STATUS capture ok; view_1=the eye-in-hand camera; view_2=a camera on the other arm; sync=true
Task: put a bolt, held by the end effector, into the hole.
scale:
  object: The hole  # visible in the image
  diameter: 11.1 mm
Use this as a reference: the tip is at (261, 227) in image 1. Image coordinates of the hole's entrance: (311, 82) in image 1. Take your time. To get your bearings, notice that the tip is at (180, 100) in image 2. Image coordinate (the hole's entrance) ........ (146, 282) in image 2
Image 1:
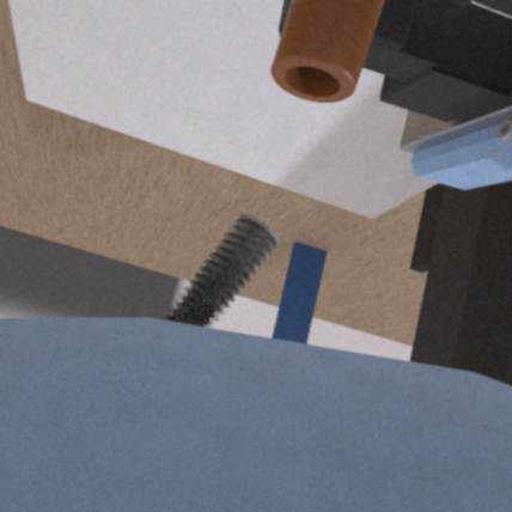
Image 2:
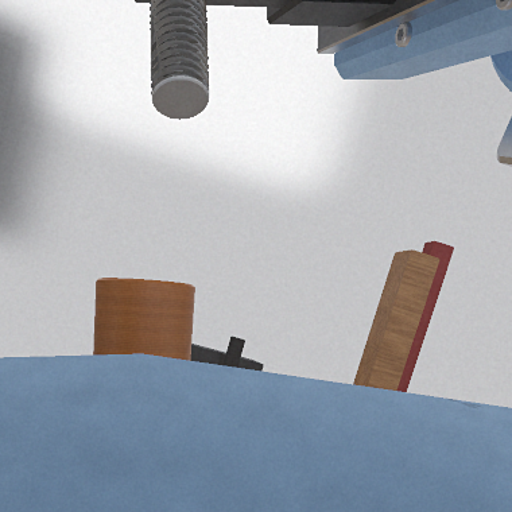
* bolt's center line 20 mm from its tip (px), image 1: (196, 310)
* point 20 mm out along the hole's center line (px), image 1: (279, 183)
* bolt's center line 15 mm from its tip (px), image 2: (178, 24)
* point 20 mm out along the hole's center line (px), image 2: (152, 158)
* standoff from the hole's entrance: 30.1 mm
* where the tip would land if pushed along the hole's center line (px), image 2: (169, 284)
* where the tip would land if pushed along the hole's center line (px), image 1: (311, 69)

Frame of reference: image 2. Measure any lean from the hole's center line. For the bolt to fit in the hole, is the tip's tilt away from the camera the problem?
No

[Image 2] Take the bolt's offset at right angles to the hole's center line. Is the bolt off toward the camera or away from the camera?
away from the camera

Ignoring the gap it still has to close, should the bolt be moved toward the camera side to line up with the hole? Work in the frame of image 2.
Yes

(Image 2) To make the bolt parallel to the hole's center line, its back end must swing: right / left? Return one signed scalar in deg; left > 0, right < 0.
-4

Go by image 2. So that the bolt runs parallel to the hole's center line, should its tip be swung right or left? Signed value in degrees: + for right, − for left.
-4

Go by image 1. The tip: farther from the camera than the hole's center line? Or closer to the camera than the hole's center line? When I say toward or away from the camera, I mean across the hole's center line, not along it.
closer
